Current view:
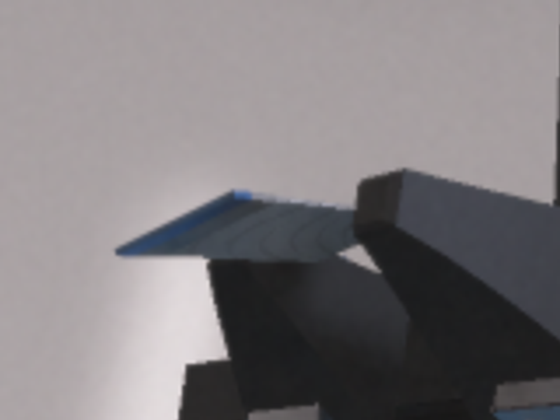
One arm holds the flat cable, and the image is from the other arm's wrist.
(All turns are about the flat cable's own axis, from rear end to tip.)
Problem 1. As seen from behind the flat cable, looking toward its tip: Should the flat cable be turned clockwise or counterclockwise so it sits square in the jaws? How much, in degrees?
9° counterclockwise

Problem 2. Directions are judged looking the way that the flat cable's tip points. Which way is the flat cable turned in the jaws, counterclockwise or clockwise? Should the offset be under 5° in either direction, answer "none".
Clockwise

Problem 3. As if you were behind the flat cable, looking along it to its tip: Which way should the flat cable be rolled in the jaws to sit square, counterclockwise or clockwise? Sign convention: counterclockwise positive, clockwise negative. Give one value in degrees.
+9

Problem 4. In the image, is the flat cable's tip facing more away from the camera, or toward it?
Toward
